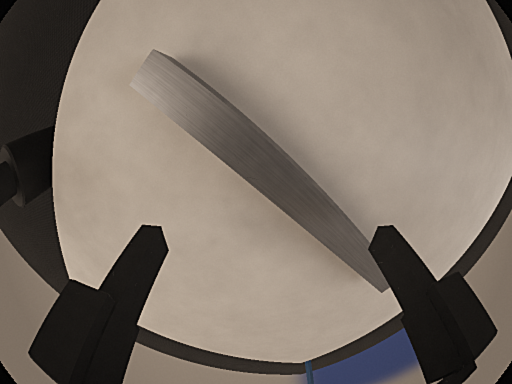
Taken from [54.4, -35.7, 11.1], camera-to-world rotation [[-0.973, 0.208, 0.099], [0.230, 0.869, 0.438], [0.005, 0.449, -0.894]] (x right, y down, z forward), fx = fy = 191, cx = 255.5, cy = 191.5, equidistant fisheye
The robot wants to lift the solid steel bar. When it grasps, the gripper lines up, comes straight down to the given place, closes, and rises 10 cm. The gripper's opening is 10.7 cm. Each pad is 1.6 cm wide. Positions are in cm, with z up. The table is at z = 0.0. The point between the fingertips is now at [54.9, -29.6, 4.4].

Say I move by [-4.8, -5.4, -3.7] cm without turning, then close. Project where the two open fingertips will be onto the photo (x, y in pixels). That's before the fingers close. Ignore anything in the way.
[235, 94] and [402, 116]

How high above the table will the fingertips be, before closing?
0.7 cm

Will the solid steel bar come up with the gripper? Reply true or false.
false

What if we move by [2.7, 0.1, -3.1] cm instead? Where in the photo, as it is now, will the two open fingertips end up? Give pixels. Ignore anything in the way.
[152, 213] and [311, 217]

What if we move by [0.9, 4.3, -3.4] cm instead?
[198, 252] and [335, 252]
